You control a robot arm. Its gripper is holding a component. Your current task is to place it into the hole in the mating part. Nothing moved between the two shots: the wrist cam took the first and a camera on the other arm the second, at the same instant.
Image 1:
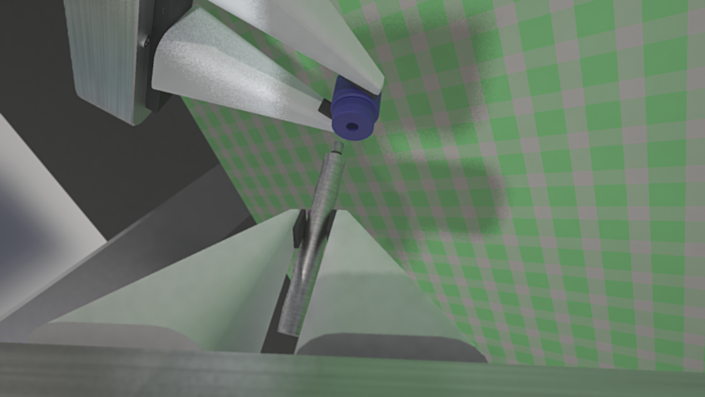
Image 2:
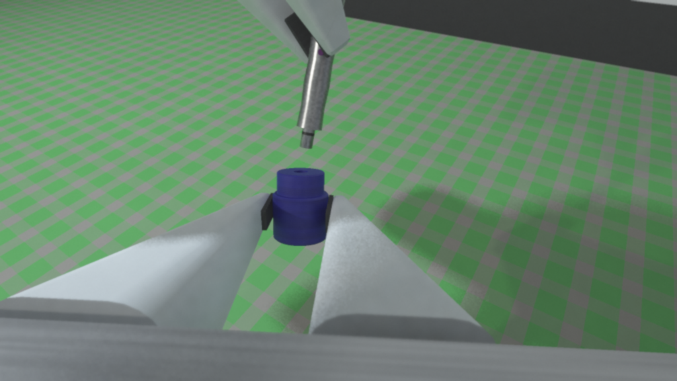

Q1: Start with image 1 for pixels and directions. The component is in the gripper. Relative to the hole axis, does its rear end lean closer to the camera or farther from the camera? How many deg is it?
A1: 9 degrees farther
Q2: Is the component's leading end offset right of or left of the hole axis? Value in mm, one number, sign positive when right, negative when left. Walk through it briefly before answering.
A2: Tip at (338, 144), hole at (352, 127)
Gap along the axis ≈ 8.7 mm
Pushed straight in, it lands at (341, 126)
Its miss has a component of 10.5 px left
Scale that way ≈ 2.58 px/mm
Offset = 10.5 / 2.58 = 4.1 mm
Answer: -4.1
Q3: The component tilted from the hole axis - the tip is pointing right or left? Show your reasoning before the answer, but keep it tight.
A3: Tip at (338, 144)
50 mm back along its center line: (305, 273)
If it were straight, that would be at (316, 268)
The difference has a component of 11.0 px left
At about 3.16 px/mm, that's 11.0 / 3.16 = 3.5 mm
Its rear end leans asin(3.5 / 50) = 4° that way, so its tip points right
Answer: Right
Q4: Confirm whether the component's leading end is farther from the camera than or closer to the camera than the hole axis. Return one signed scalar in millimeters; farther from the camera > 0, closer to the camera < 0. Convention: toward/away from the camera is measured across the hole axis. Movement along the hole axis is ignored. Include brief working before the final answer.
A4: Image 1: tip at (338, 144), hole at (352, 127)
Image 2: tip at (305, 147), hole at (300, 171)
Let g be the gap along the axis, d the offset away from image 1's camera, and s the offset to the right in image 1
s ≈ -4.1 mm
In image 1 it looks 6.9 mm out along the axis: 0.74 g + 0.67 d + 0.01 s = 6.9
In image 2 it looks 1.7 mm across the axis (right is positive): 0.97 d - 0.23 s = 1.7
Solving: g = 8.7 mm, d = 0.8 mm
Answer: 0.8
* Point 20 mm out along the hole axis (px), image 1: (345, 168)
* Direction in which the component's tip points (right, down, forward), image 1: [0.21, -0.90, 0.39]
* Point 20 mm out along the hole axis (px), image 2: (300, 112)
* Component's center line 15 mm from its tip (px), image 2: (313, 101)
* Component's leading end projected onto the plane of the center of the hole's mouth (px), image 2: (305, 173)
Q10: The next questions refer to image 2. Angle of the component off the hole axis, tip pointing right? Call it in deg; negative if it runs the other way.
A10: -9
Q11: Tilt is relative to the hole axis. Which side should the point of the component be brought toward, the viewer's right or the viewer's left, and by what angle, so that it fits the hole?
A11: The viewer's right, 9°
